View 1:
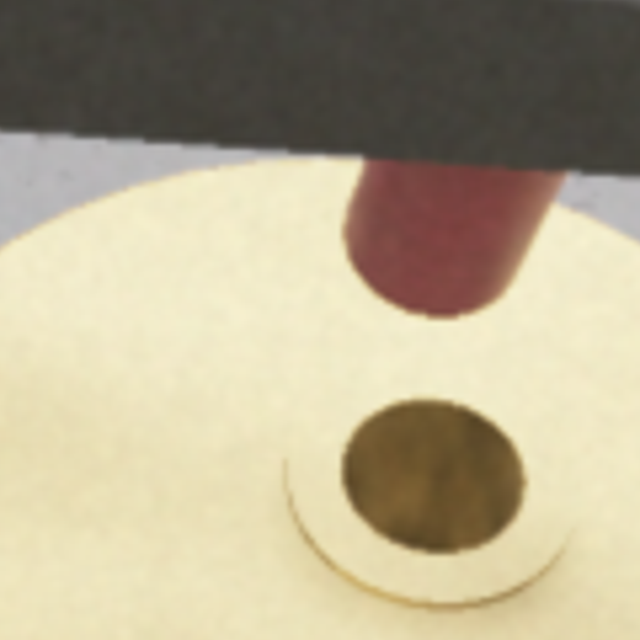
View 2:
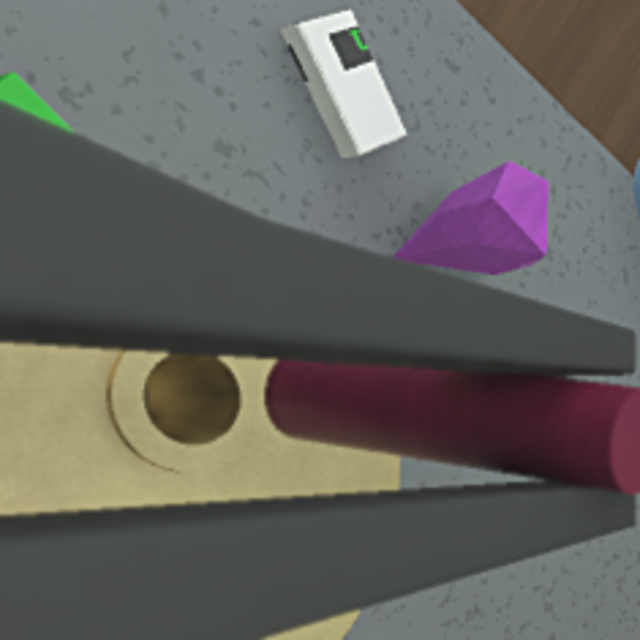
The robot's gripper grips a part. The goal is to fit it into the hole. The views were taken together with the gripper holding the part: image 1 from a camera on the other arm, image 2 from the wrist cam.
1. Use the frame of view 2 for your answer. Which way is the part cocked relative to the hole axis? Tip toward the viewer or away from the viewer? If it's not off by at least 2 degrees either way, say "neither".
toward
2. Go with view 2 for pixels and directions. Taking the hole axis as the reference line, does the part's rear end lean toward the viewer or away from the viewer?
away
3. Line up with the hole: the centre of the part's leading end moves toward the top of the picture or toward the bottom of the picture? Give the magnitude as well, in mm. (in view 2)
down, 0.4 mm
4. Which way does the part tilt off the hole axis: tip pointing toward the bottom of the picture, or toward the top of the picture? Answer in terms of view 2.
up
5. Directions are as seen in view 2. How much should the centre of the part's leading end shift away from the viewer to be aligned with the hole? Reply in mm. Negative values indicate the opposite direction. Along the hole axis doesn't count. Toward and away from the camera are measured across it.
+3.9
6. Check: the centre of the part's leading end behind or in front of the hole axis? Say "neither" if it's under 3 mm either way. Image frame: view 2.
in front
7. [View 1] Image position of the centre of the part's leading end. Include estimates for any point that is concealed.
(433, 238)
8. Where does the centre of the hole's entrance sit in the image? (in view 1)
(433, 474)
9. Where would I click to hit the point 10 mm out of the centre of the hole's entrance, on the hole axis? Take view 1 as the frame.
(446, 411)
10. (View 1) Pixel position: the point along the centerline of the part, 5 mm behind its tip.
(446, 207)
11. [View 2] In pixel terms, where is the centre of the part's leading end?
(306, 392)
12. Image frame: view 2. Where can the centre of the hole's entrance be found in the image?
(194, 397)
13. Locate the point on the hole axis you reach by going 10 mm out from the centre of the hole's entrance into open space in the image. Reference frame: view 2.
(232, 396)
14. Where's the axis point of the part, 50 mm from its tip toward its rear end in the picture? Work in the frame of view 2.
(585, 433)
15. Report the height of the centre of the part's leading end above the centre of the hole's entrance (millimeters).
33.3 mm
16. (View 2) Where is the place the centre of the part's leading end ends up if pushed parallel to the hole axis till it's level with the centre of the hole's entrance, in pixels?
(170, 396)
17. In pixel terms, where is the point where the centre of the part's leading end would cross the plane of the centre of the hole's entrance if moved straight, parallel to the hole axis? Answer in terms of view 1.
(389, 465)
